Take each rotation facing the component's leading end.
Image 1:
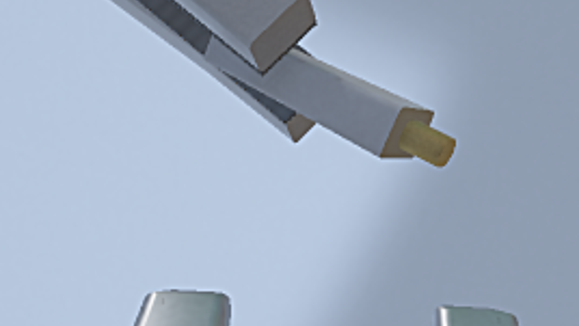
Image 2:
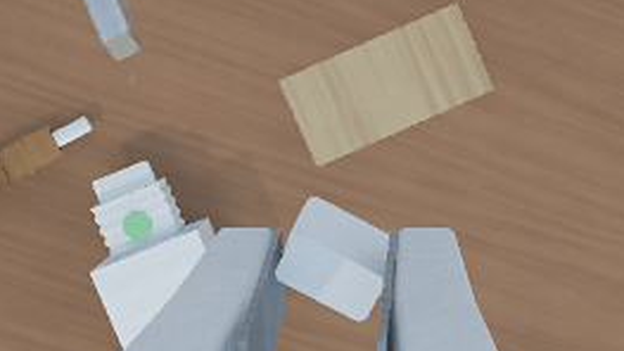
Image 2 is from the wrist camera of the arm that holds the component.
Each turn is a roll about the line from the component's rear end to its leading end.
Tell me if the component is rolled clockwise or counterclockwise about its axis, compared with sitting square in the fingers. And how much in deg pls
28° counterclockwise
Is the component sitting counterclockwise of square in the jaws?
yes
